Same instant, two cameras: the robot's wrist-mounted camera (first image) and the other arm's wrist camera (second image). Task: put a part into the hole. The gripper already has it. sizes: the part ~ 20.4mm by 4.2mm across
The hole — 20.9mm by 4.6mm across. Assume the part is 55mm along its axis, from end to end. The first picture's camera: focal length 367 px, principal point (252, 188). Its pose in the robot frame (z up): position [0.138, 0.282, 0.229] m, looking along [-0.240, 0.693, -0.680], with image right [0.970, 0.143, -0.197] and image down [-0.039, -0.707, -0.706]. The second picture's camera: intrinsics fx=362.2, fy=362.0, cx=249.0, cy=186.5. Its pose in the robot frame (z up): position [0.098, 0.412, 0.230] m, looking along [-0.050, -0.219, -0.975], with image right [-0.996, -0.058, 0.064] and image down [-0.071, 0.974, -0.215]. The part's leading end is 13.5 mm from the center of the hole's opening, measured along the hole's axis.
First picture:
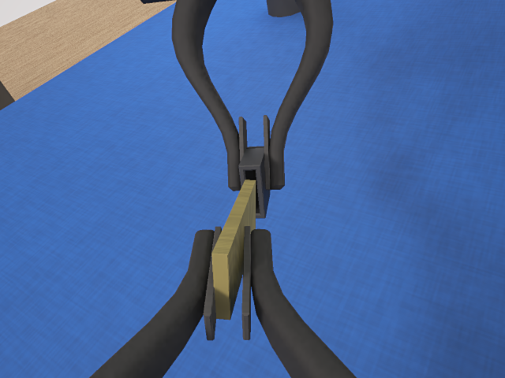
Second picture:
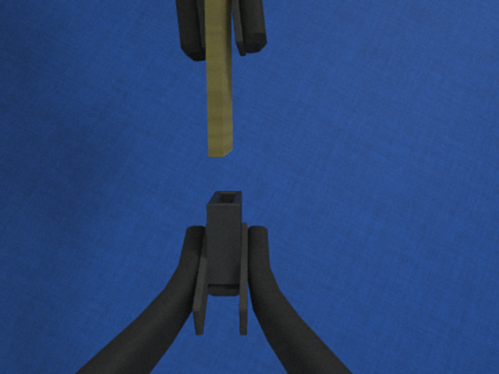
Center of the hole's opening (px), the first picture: (252, 193)
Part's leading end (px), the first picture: (250, 204)
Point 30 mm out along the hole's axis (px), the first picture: (241, 228)
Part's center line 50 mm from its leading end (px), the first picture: (225, 276)
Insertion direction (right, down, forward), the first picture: [0.13, -0.42, 0.90]
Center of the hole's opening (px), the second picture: (226, 196)
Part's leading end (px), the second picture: (221, 153)
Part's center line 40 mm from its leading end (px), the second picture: (219, 11)
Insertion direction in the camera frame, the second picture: [0.00, 0.99, 0.13]
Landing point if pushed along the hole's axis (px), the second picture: (222, 197)
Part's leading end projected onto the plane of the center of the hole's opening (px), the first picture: (254, 189)

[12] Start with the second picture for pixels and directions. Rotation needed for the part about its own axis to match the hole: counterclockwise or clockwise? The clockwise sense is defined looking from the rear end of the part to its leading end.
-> Counterclockwise

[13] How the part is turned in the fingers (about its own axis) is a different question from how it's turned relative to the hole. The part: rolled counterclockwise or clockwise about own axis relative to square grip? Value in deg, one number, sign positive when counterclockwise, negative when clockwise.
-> 0

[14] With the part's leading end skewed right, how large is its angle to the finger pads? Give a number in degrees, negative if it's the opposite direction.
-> -7

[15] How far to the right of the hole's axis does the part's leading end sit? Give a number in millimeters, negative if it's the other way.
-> -1.3

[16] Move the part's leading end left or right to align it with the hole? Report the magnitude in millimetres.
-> Right, 1.3 mm

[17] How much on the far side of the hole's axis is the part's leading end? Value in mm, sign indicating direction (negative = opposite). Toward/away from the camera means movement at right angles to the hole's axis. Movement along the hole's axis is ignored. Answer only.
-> -1.4

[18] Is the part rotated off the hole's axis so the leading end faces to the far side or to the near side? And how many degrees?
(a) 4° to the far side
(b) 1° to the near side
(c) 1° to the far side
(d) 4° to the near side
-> a

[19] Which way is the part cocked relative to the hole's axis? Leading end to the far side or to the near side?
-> Far side

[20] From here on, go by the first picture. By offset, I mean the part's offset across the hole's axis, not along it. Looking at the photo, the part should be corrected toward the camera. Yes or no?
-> No

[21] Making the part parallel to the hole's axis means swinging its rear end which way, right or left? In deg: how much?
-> Right, 1°
